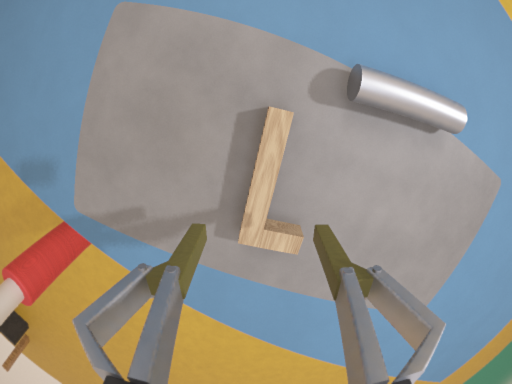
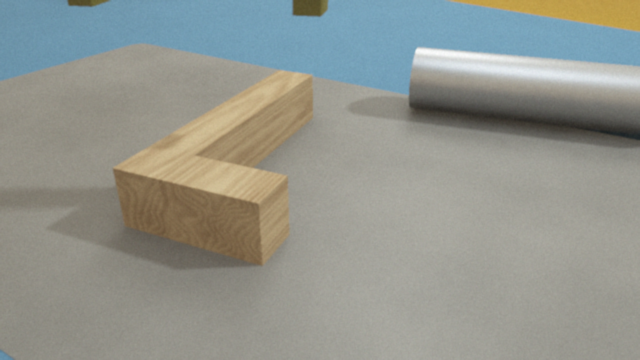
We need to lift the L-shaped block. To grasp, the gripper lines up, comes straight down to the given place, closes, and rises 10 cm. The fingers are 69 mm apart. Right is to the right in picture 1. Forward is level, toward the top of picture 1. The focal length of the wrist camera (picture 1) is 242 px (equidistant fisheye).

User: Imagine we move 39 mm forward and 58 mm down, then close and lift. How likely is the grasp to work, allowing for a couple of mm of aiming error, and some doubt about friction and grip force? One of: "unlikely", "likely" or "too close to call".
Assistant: likely

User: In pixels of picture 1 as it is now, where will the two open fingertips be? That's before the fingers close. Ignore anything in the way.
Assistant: (217, 154) and (302, 155)

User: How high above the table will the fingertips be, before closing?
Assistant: 9 mm

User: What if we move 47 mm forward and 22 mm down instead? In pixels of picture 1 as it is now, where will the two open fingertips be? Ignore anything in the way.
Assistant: (208, 153) and (312, 154)

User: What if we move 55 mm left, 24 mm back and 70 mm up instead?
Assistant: (91, 325) and (213, 349)

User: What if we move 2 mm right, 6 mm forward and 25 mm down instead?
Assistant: (215, 207) and (310, 208)

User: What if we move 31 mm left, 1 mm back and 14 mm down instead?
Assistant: (169, 222) and (265, 224)
